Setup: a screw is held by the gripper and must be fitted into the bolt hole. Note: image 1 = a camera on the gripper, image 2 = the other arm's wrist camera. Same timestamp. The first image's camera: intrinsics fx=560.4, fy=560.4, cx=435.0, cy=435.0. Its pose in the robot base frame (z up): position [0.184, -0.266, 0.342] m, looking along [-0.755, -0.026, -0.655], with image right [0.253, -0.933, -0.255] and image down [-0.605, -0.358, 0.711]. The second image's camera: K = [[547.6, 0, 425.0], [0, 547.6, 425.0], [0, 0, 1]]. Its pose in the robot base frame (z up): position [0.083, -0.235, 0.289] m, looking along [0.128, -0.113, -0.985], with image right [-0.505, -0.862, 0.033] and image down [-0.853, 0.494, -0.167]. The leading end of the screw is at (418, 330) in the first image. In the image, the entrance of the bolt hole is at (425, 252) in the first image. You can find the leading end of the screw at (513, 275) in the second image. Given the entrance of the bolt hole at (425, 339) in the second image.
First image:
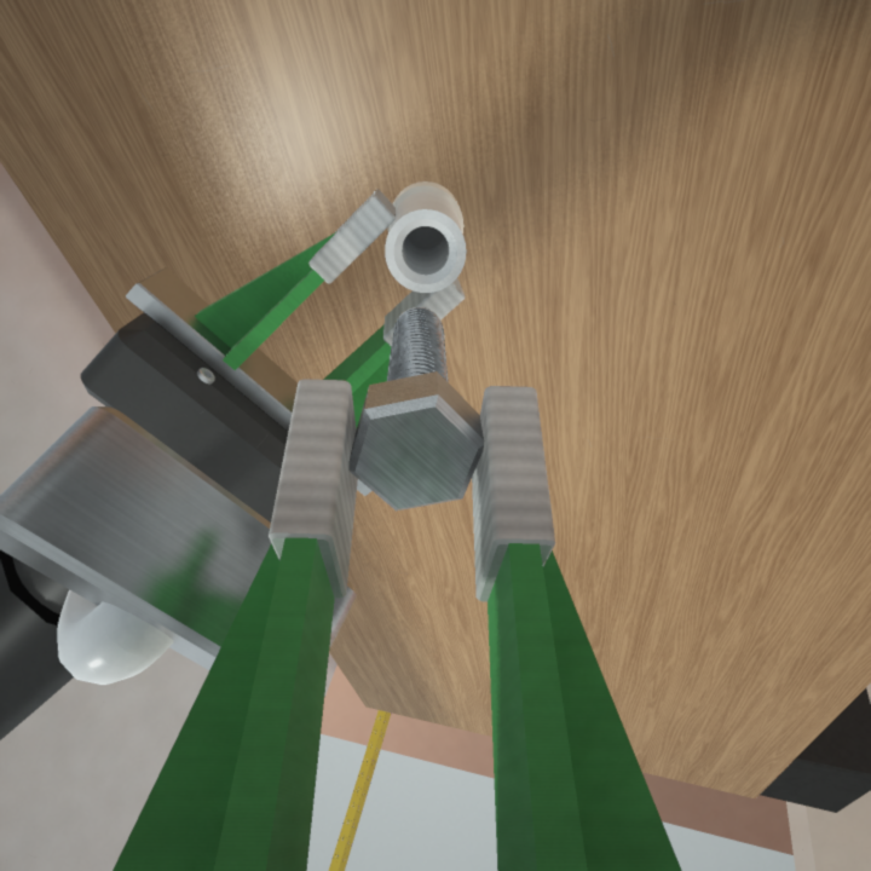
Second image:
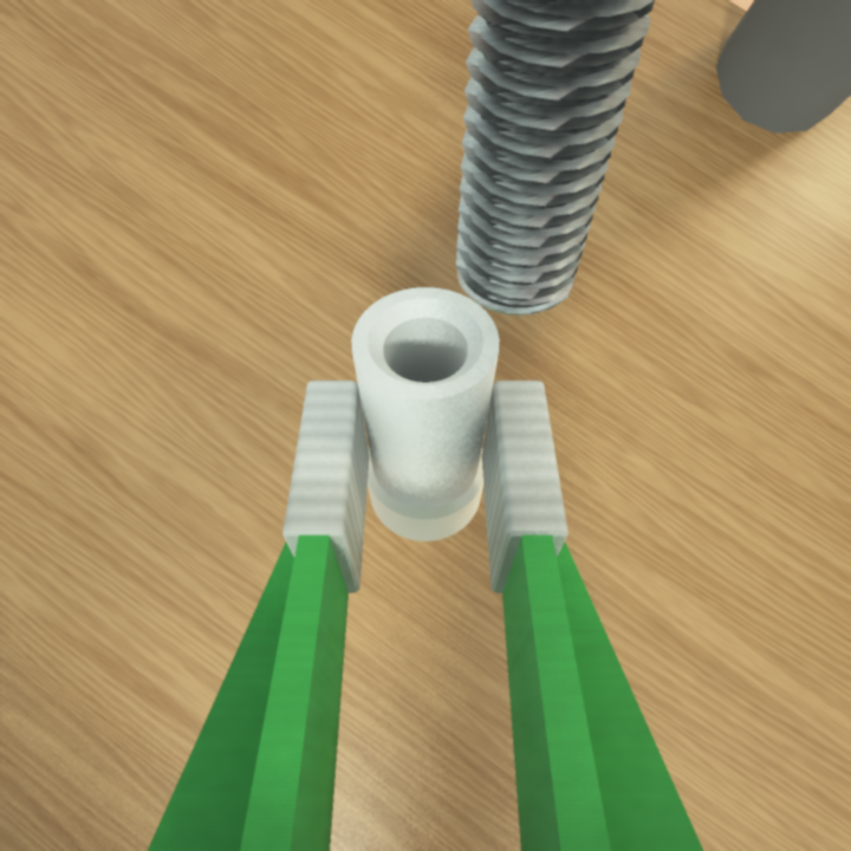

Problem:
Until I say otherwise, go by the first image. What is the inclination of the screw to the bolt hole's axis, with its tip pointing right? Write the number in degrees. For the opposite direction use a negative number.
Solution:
-0.2

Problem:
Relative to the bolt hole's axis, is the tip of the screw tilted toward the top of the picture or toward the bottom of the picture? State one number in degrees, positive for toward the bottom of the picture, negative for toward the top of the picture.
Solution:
0.2

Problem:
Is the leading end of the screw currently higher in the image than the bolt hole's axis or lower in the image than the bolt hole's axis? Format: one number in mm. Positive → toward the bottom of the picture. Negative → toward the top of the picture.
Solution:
13

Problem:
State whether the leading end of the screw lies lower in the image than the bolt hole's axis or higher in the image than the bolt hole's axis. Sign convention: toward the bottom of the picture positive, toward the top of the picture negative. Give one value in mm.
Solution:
13

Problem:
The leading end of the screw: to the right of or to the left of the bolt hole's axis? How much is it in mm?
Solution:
left, 2 mm

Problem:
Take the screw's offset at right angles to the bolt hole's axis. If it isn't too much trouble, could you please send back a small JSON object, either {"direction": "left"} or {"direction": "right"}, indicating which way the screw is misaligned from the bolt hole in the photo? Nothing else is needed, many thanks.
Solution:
{"direction": "left"}
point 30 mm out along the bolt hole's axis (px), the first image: (425, 283)
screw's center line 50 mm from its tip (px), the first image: (416, 435)
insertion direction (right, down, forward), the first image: [-0.02, -0.50, 0.86]
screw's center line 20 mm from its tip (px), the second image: (552, 52)
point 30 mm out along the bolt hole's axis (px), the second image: (425, 130)
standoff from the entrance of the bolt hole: 21 mm
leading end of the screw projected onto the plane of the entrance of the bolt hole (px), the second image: (492, 398)
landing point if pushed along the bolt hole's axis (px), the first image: (419, 303)
